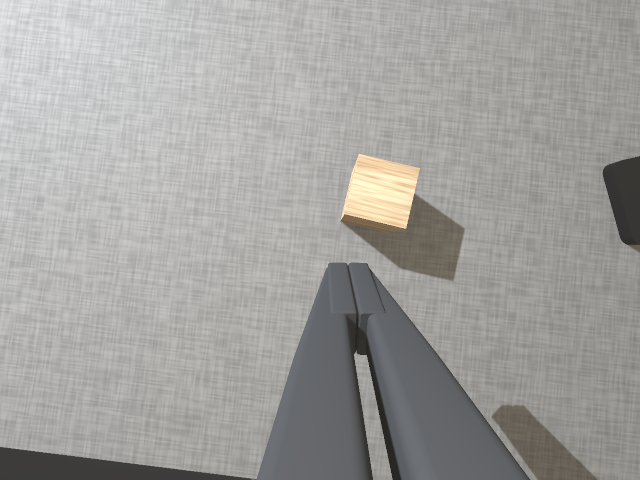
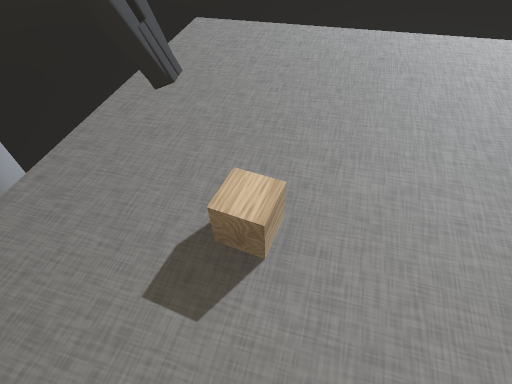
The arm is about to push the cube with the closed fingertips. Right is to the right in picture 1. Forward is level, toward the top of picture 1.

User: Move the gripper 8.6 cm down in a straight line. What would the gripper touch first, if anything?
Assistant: Nothing
